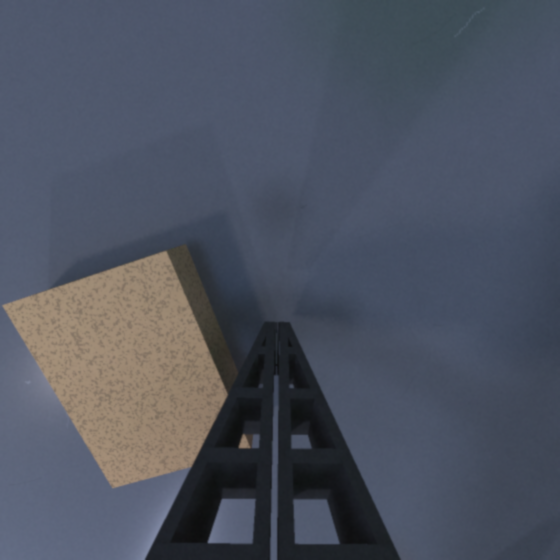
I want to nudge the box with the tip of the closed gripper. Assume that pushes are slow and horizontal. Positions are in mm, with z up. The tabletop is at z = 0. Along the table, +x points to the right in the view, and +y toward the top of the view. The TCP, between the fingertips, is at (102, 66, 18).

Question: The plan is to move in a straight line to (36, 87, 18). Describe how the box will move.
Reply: It slides, and turns counterclockwise by about 35° (seen from above).

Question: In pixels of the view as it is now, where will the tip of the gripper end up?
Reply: (119, 285)
